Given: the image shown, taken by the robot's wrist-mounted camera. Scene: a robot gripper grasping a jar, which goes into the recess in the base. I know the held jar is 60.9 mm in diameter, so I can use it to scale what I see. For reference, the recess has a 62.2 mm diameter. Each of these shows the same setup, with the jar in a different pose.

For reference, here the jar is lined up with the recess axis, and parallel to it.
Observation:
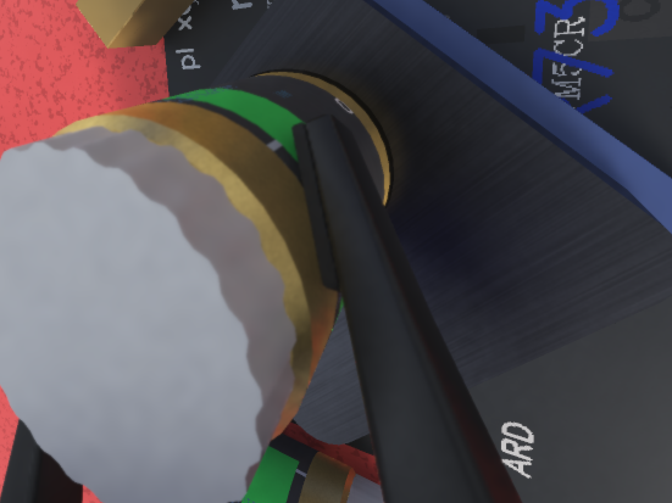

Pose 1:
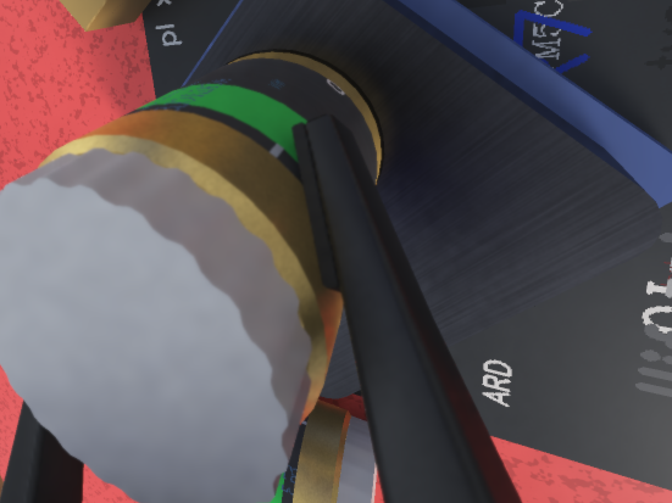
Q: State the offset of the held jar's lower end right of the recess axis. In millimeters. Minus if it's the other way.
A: 0.0
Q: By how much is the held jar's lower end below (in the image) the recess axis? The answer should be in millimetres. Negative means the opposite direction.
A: -0.2
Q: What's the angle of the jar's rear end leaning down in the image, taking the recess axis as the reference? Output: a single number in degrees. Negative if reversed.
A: 0
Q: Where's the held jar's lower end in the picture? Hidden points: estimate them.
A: x=276, y=145

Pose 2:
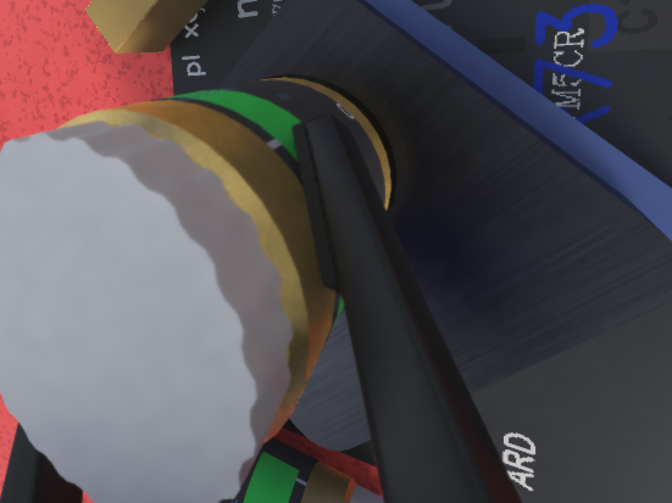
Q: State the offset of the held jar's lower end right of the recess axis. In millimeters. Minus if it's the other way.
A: 0.1
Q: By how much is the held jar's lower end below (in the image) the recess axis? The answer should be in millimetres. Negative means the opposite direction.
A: -0.1
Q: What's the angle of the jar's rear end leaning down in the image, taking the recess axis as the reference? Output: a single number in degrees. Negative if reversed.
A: 0
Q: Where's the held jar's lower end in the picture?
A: x=284, y=172
